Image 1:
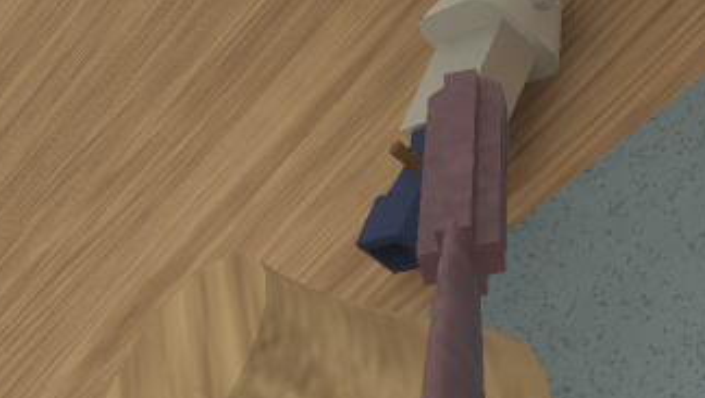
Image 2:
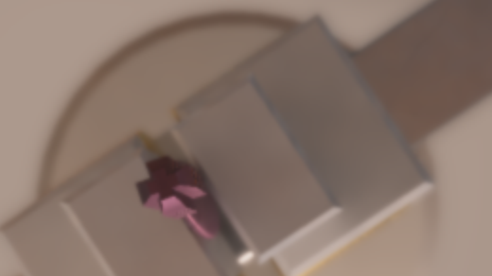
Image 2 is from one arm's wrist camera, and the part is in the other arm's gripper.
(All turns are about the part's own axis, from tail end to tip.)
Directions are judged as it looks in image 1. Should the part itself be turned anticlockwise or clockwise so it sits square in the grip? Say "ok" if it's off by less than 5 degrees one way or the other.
Clockwise
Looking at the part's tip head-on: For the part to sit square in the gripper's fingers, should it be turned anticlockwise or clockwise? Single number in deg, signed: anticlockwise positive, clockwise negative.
14.0
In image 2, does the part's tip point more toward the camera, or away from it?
Toward
